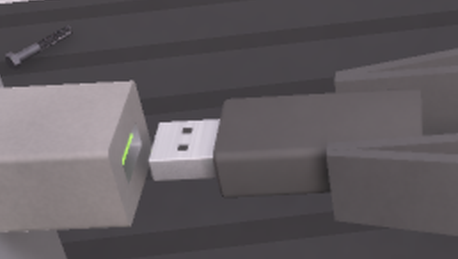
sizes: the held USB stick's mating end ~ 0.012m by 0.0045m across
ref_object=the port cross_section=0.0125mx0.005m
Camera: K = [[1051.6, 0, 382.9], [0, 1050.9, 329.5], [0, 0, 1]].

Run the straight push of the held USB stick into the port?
Yes. It's lined up and straight, so slide it straight in.
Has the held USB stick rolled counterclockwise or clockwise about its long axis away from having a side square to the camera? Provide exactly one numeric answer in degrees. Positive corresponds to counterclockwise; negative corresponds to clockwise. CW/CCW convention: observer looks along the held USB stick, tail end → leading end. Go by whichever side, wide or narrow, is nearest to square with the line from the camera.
33.8
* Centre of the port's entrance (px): (132, 152)
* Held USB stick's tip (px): (156, 151)
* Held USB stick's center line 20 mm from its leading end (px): (267, 145)
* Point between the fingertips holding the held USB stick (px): (335, 144)
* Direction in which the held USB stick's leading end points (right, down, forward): [-1.00, 0.04, 0.05]
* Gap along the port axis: 4.3 mm
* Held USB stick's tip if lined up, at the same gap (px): (156, 151)
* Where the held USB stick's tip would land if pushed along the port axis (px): (132, 152)
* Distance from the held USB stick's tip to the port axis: 0.0 mm
